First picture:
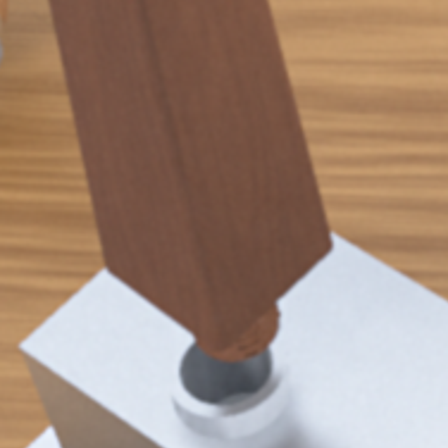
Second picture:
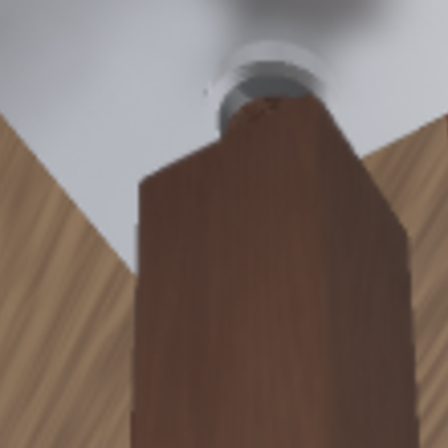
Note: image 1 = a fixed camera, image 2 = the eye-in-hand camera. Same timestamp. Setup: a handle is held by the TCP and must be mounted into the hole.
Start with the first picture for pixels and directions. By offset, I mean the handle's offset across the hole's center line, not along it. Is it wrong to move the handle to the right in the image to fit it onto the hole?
Yes
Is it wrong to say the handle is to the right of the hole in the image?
No
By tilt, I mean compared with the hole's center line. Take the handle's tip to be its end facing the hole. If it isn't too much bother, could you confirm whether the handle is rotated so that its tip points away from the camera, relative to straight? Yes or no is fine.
Yes
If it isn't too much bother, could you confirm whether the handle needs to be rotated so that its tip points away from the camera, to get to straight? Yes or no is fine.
No
